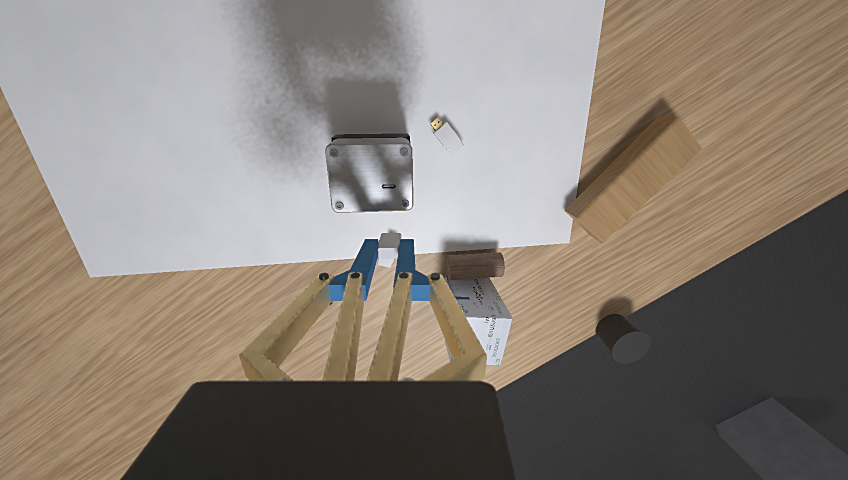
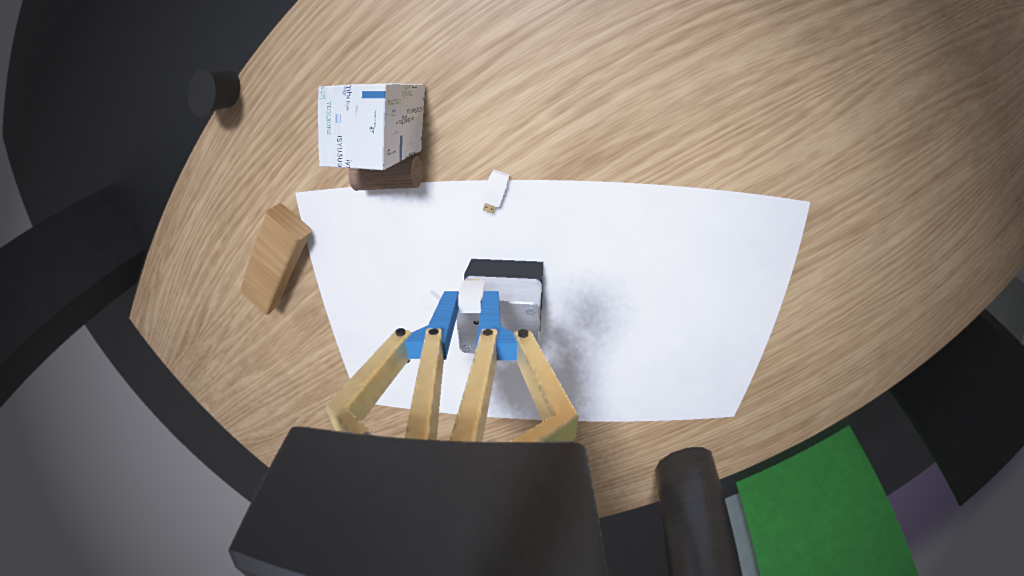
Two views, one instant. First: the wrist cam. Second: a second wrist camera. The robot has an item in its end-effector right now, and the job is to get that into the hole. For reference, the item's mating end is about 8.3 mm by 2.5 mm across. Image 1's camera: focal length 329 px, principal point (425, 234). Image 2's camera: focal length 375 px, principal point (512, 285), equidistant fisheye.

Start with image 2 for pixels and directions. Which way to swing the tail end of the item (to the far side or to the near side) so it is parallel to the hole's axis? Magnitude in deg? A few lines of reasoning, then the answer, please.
If it were straight, the item would be seen about 31° from end-on
It's seen about 29° from end-on
Its tail end leans 31 - 29 = 2° to the near side, so its tip points to the far side
Final answer: 2° to the far side
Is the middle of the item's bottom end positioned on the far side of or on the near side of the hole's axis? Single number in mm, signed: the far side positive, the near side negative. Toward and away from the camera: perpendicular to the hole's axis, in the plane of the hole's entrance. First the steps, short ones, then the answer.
Image 2: tip at (474, 280), hole at (480, 322)
Image 1: tip at (392, 234), hole at (388, 186)
Let g be the gap along the axis, d the offset away from image 2's camera, and s the offset to the right in image 2
s ≈ -11.5 mm
In image 2 it looks -22.7 mm out along the axis: 0.6 g + 0.8 d + 0.03 s = -22.7
In image 1 it looks 31.7 mm out along the axis: 0.24 g - 0.93 d - 0.28 s = 31.7
Solving: g = 2.7 mm, d = -29.9 mm
Final answer: -29.9
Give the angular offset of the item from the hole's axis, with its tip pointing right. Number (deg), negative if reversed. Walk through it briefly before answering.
Tip at (474, 280)
20 mm back along its center line: (471, 298)
If it were straight, that would be at (467, 298)
The difference has a component of 3.5 px right
At about 1.85 px/mm, that's 3.5 / 1.85 = 1.9 mm
Its tail end leans asin(1.9 / 20) = 5° that way, so its tip points left
Final answer: -5
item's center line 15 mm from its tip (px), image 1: (390, 243)
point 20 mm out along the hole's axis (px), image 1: (388, 194)
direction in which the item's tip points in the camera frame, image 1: [0.00, -0.38, 0.93]
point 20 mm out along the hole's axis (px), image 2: (474, 342)
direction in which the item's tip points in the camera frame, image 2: [0.00, -0.49, 0.87]
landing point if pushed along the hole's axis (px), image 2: (475, 278)
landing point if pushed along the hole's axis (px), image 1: (392, 232)
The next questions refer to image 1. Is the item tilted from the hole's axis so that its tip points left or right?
right
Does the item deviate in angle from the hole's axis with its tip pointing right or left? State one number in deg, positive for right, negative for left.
6
